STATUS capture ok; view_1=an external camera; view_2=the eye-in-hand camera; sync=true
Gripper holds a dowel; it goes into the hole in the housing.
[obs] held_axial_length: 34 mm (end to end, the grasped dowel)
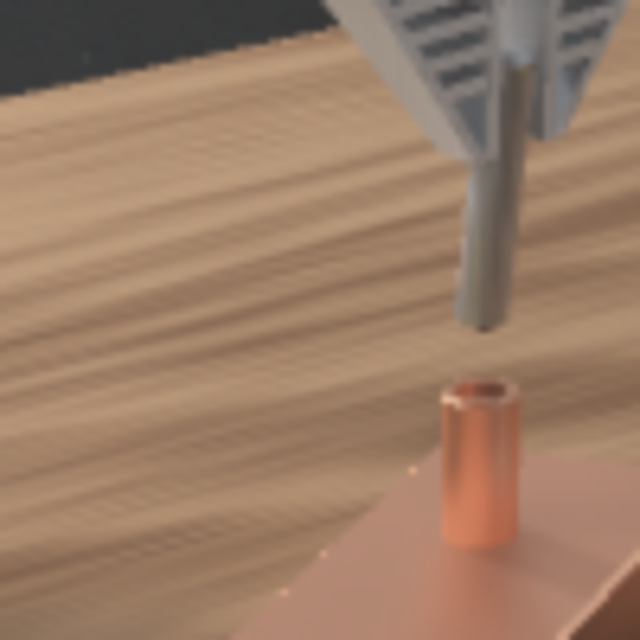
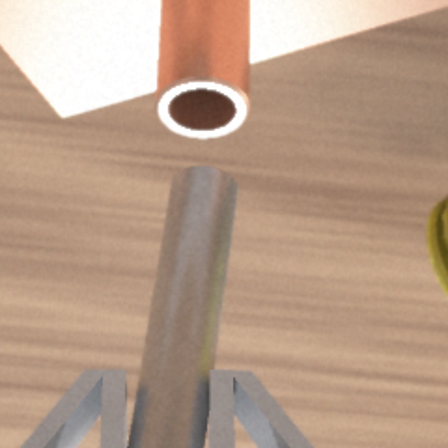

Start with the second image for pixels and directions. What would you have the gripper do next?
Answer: Tilt the dowel's back end 5° right and 2° farther from the camera, pivoting on its tip. Move the dowel 0.6 mm left. Then guide it straight in.
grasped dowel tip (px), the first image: (480, 325)
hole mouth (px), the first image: (480, 390)
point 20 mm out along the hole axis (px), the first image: (481, 230)
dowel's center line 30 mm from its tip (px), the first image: (507, 81)
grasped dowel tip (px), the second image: (206, 179)
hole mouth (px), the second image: (202, 110)
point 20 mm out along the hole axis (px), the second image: (196, 288)
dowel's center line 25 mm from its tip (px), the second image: (170, 415)
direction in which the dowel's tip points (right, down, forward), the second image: [0.14, -0.82, 0.56]
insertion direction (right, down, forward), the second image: [0.05, -0.85, 0.53]
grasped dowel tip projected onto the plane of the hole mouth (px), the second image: (208, 107)
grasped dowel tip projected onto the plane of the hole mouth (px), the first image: (480, 392)

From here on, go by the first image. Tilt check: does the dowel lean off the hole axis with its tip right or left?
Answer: left

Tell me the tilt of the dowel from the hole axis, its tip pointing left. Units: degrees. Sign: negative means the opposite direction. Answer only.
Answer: 6

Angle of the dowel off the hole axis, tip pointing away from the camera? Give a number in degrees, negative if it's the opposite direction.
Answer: -2
